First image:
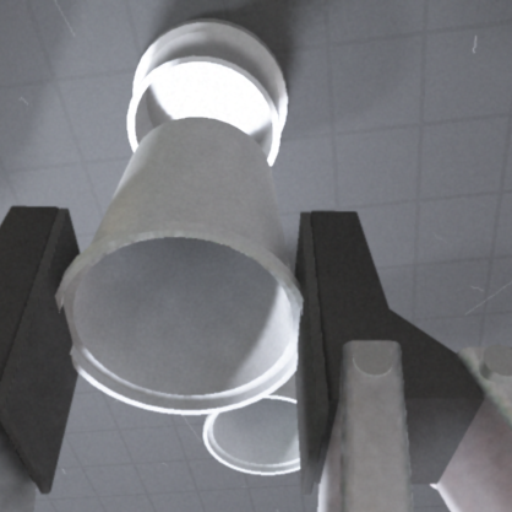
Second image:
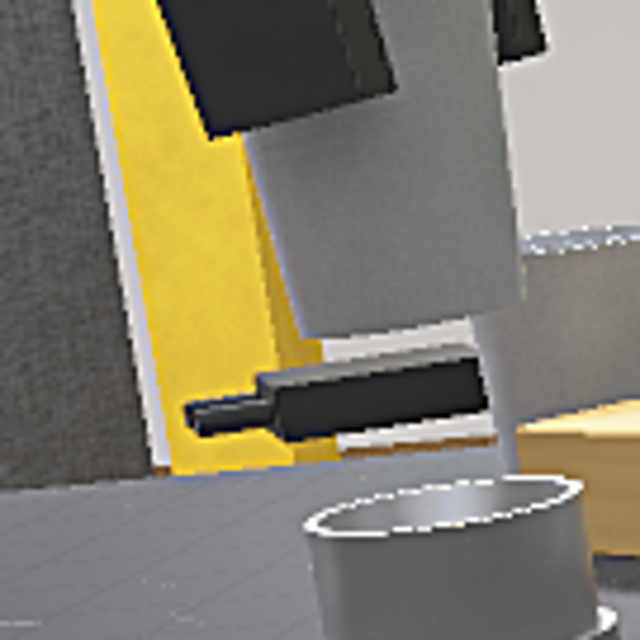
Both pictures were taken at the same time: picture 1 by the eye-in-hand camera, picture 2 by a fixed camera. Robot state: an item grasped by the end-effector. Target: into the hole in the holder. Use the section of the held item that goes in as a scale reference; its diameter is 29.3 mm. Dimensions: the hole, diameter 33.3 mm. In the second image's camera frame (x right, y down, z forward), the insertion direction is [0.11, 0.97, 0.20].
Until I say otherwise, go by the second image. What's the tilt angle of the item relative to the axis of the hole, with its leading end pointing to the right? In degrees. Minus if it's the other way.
2
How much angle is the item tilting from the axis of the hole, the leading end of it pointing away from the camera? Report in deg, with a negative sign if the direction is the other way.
1
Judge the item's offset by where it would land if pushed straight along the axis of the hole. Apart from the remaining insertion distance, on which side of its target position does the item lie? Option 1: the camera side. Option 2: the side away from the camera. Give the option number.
1
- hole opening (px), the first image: [204, 133]
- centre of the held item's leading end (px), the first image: [201, 184]
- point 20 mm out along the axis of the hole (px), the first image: [195, 174]
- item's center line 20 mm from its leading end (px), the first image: [194, 242]
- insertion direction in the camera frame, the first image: [0.02, -0.64, 0.77]
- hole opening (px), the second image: [444, 505]
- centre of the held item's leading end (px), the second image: [413, 315]
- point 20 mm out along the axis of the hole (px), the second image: [420, 356]
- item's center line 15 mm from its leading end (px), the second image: [390, 202]
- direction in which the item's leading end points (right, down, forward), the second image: [0.15, 0.96, 0.22]
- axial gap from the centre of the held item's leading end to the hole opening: 25.7 mm
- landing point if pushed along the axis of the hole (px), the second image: [443, 507]
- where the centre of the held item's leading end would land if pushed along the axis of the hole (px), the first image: [211, 130]
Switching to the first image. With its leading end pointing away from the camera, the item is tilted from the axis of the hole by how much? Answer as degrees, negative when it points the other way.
-1
